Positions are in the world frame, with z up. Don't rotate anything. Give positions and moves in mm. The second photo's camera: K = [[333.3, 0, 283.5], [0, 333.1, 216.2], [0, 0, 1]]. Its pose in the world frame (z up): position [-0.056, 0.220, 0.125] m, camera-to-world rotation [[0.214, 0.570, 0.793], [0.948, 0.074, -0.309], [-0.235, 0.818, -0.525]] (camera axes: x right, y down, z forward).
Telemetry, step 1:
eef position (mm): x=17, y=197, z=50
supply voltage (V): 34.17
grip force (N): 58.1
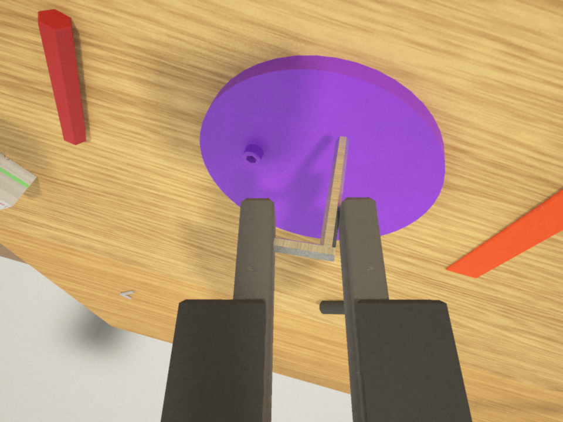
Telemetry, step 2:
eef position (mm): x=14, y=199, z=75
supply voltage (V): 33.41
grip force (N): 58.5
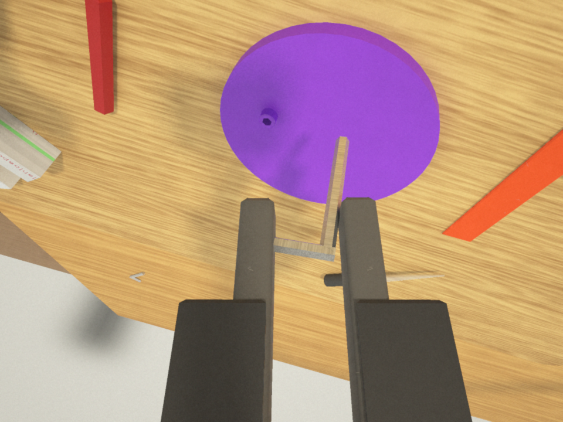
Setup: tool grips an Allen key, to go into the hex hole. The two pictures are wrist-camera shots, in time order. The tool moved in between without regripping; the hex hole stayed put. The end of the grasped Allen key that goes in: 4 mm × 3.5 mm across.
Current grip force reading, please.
58.5 N
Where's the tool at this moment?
x=14, y=199, z=75
